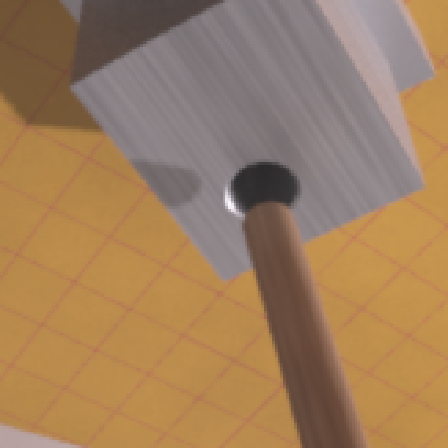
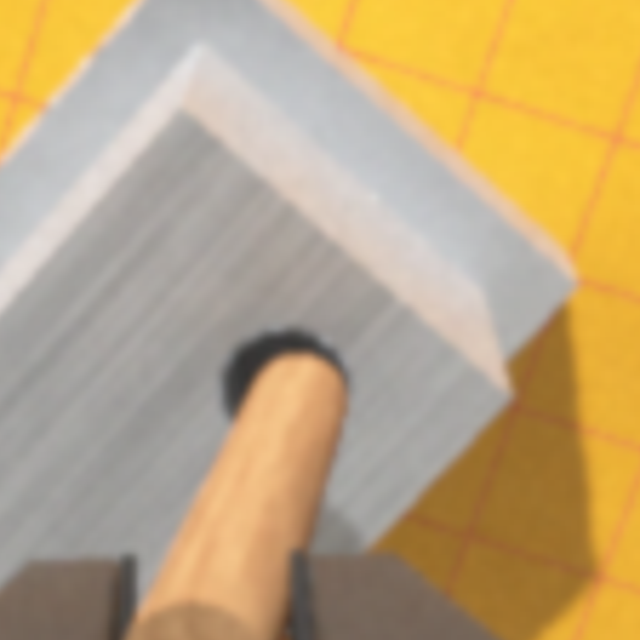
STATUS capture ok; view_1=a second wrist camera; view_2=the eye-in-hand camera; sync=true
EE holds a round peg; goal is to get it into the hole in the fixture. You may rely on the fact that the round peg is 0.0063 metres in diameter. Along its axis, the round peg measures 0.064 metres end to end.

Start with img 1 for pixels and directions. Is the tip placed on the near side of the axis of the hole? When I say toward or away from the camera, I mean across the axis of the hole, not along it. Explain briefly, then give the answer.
Img 1: tip at (268, 224), hole at (262, 192)
Img 2: tip at (299, 404), hole at (285, 393)
Let g be the gap along the axis, d the offset away from img 1's camera, and s the offset to the right in img 1
s ≈ 0.2 mm
In img 1 it looks 3.9 mm out along the axis: 0.56 g + 0.83 d = 3.9
In img 2 it looks 0.9 mm across the axis (right is positive): 0.9 d - 0.44 s = 0.9
Solving: g = 5.3 mm, d = 1.1 mm
Answer: No
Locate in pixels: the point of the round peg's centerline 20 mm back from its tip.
(298, 326)
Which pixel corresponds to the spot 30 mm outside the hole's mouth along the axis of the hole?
(281, 354)
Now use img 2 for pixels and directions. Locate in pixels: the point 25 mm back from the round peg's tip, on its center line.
(268, 483)
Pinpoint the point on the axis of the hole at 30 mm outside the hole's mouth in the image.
(281, 529)
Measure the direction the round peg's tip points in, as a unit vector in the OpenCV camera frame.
[0.13, -0.22, 0.97]
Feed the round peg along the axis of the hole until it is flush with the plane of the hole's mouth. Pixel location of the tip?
(299, 384)
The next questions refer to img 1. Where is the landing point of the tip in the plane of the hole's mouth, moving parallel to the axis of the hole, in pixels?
(265, 199)
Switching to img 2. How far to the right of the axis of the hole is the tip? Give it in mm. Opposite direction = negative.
0.9
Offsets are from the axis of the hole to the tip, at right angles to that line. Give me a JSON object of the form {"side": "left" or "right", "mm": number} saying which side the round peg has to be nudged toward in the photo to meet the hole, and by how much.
{"side": "left", "mm": 0.9}
